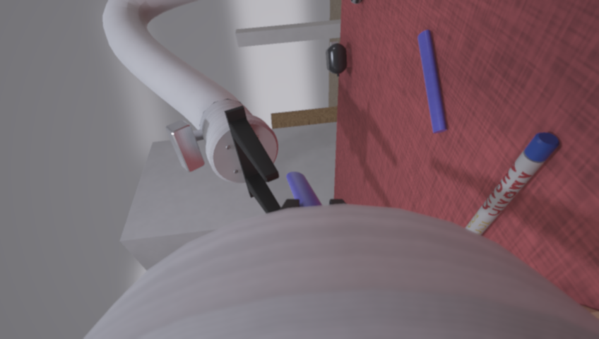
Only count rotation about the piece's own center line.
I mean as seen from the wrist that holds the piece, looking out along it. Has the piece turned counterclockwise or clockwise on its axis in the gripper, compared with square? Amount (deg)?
17 deg clockwise
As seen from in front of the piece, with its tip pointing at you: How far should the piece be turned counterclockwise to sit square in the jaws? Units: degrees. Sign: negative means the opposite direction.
-17
